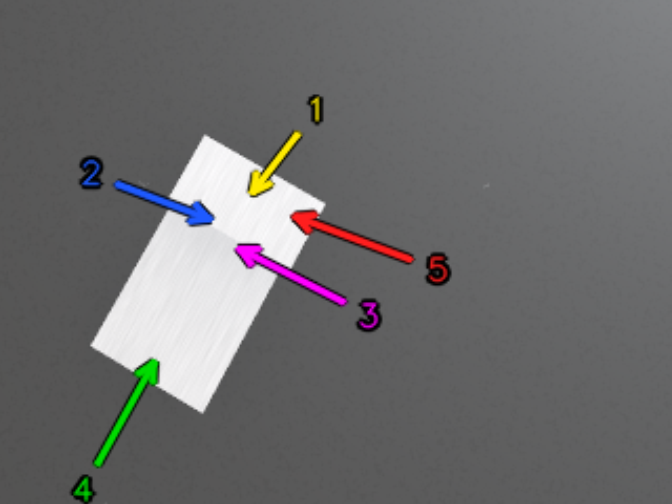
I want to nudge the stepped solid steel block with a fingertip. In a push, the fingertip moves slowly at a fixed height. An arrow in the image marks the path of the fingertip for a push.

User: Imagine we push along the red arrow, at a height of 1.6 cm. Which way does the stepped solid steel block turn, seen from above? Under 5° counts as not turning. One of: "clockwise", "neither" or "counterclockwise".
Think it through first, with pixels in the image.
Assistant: The push goes from [410, 259] to [295, 216].
In the image, it goes mostly left.
The center of mass is at [222, 242].
The push's line passes above the center of mass.
Pushing left, above the center of mass, turns it counterclockwise.
Answer: counterclockwise
